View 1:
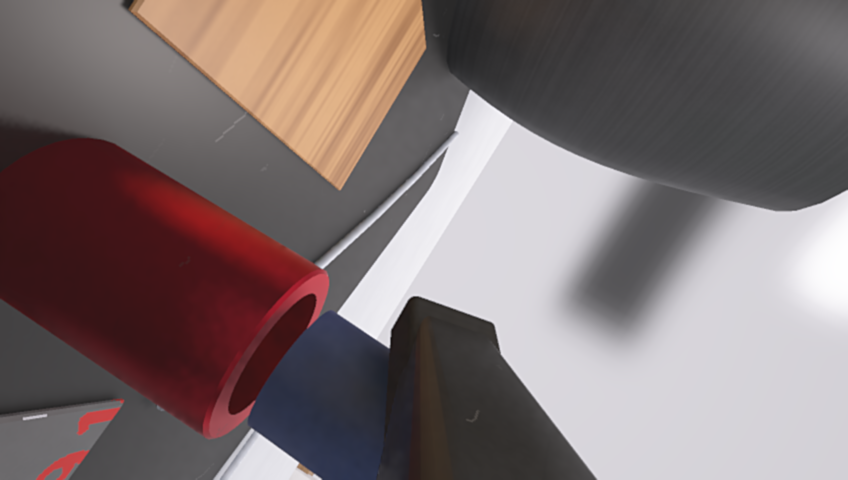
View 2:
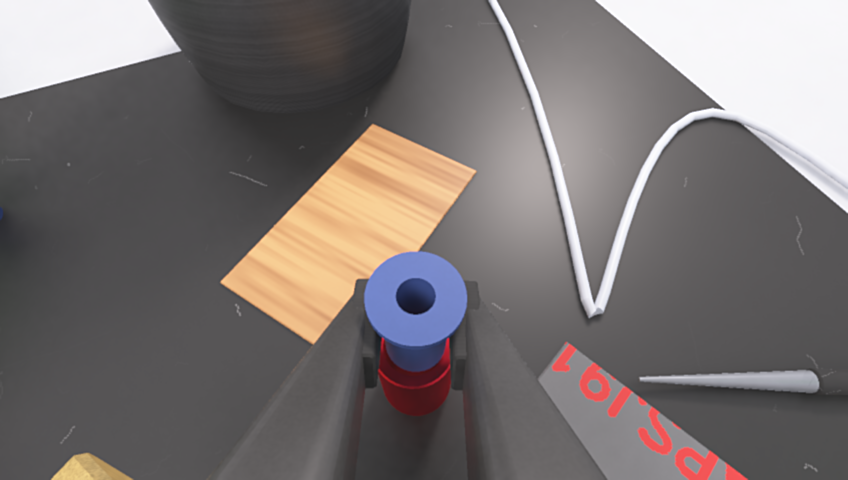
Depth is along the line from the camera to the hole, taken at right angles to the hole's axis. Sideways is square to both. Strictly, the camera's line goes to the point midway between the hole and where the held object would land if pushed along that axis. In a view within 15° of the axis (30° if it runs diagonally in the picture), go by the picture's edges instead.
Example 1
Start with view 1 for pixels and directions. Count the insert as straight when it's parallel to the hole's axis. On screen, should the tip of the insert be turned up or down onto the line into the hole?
down
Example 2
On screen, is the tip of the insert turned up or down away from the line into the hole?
up
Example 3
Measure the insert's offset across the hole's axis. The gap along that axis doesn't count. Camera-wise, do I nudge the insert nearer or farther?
nearer
